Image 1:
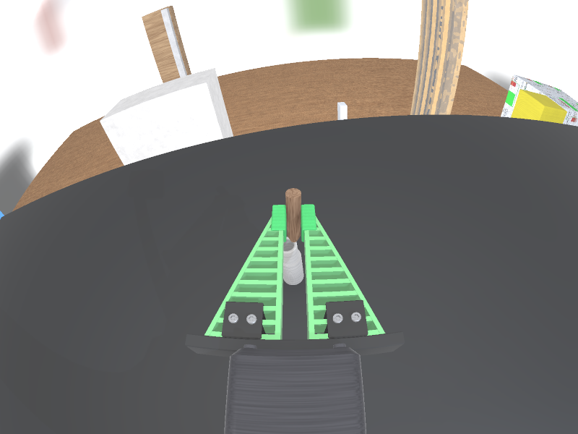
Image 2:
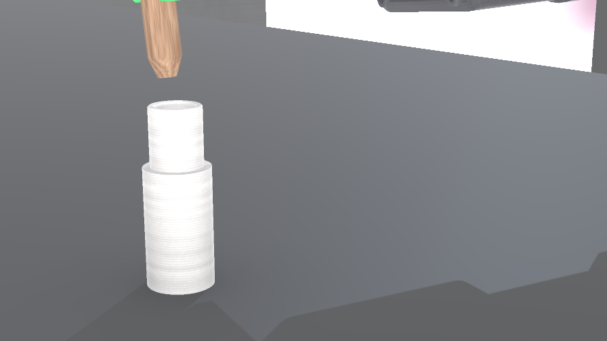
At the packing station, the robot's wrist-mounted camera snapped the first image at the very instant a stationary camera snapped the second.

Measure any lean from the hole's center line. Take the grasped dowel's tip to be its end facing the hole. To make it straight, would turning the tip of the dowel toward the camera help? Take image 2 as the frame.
No
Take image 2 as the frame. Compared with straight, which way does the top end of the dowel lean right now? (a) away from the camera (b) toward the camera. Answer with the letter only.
a
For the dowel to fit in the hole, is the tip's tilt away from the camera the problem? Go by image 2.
No
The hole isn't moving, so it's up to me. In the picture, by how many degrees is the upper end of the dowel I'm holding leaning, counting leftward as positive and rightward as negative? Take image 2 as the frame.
5°
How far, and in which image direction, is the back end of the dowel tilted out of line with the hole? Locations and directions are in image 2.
5° to the left
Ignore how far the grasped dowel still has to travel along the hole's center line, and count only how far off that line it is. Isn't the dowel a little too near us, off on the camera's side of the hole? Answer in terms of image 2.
No
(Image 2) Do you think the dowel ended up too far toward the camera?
No
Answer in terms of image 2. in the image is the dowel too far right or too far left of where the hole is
too far left
